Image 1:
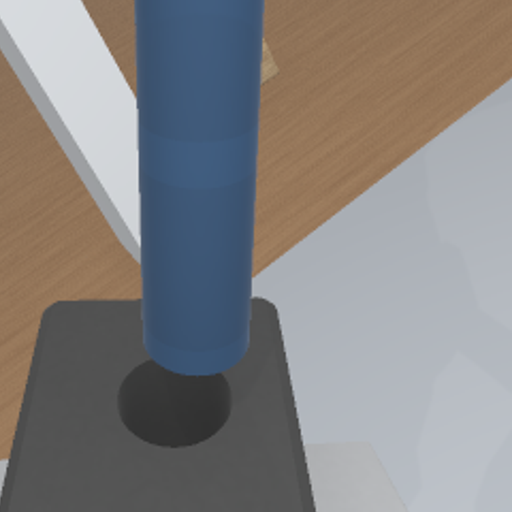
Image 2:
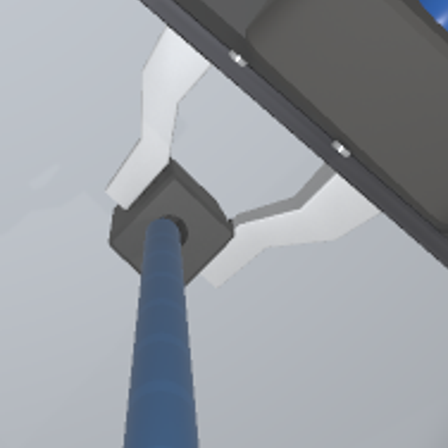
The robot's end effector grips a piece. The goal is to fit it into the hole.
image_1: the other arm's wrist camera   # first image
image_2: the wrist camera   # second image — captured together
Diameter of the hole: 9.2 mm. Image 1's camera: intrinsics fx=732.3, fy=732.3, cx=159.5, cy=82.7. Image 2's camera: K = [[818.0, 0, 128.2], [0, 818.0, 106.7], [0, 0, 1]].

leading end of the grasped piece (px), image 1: [195, 336]
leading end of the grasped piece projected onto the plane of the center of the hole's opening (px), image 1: [196, 389]
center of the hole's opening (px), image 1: [174, 397]
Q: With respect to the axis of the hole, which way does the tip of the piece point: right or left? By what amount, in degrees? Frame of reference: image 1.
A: left, 1 degree
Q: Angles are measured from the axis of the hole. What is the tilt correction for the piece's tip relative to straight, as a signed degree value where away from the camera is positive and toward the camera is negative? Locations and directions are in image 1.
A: +2°
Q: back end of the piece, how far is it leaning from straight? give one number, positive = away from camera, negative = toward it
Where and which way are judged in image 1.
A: +2°
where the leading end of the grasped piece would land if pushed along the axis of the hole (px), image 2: [161, 230]
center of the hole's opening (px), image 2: [169, 233]
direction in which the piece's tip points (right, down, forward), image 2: [0.04, -0.06, 1.00]
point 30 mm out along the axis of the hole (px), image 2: [175, 262]
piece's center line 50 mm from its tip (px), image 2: [162, 295]
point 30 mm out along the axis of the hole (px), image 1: [162, 47]
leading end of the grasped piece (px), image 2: [162, 235]
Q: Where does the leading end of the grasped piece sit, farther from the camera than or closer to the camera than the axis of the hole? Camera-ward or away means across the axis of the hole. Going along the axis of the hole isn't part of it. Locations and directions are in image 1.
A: farther
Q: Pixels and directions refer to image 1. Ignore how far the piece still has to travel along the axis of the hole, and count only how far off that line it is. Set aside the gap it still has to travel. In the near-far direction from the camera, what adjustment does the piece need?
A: Move it nearer the camera.
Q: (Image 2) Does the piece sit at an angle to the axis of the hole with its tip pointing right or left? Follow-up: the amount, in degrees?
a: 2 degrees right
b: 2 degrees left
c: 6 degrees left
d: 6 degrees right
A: a
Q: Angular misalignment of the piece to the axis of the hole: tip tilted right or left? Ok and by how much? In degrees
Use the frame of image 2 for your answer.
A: right, 2 degrees
